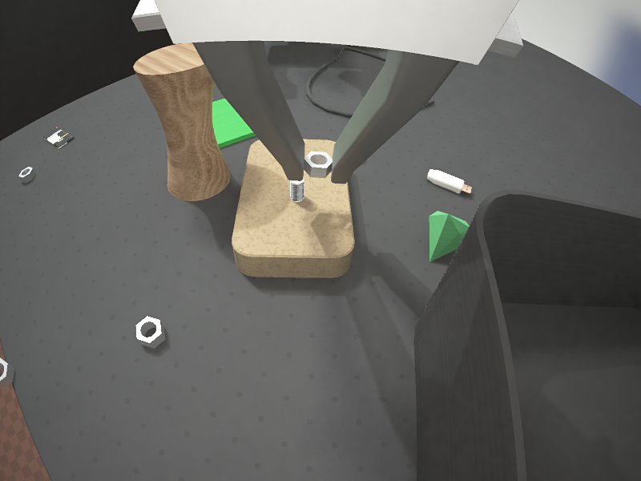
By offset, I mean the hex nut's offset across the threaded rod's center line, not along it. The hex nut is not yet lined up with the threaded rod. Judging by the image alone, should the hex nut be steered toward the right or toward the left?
Toward the left
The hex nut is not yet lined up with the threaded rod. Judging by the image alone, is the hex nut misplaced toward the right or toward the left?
Toward the right
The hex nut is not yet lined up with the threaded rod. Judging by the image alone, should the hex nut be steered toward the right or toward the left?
Toward the left
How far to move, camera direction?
5.0 mm away from the camera.
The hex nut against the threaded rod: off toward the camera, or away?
toward the camera
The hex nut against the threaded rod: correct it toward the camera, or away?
away
